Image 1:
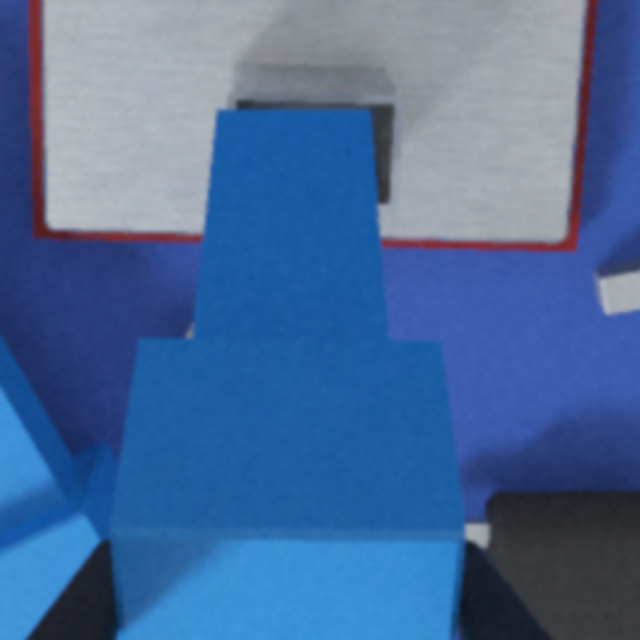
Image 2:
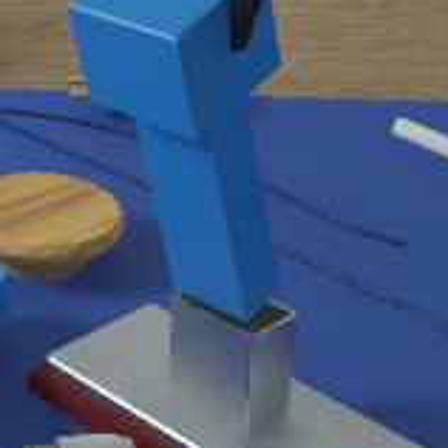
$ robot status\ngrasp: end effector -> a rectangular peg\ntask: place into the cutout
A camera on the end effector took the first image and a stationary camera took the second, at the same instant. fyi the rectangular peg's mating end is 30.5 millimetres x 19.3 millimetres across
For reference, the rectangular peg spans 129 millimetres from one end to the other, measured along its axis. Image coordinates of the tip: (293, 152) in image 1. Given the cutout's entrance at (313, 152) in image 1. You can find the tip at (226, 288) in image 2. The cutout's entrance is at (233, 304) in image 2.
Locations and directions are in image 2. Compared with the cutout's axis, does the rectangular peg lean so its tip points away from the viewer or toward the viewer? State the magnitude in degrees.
away, 14°
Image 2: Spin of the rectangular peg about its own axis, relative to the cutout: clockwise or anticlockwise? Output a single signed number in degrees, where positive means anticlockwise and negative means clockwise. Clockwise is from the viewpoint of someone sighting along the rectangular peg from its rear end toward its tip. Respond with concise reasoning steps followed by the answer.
Across its tip, its midline runs from (191, 271) to (263, 305)
Matched to the cutout, that would run from (191, 271) to (262, 305)
So it's rolled about 2° anticlockwise
So: 2
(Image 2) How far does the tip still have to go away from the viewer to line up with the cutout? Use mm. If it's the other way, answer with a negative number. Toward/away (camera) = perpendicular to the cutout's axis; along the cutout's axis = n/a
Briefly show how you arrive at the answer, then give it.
Tip at (226, 288), cutout at (233, 304)
Gap along the axis ≈ 4.3 mm
Pushed straight in, it lands at (225, 298)
Its miss has a component of 4.9 px away from the viewer
Scale that way ≈ 1.49 px/mm
Offset = 4.9 / 1.49 = 3.3 mm
So: -3.3
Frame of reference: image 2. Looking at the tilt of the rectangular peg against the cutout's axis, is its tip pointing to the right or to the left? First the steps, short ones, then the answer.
Tip at (226, 288)
50 mm back along its center line: (204, 179)
If it were straight, that would be at (236, 159)
The difference has a component of 30.2 px to the left
At about 3.12 px/mm, that's 30.2 / 3.12 = 9.7 mm
Its rear end leans asin(9.7 / 50) = 11° that way, so its tip points to the right
So: right
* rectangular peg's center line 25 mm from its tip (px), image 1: (292, 218)
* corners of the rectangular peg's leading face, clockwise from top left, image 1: (216, 109), (370, 110), (367, 193), (218, 192)
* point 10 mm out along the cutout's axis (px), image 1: (315, 162)
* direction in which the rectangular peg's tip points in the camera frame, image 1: [0.01, -0.55, 0.84]
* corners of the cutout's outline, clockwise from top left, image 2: (177, 295), (216, 276), (292, 313), (252, 335)
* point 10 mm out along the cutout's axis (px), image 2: (235, 279)
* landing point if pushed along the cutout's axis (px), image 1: (292, 147)
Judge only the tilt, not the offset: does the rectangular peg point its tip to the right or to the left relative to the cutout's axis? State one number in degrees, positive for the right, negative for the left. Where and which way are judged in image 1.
1
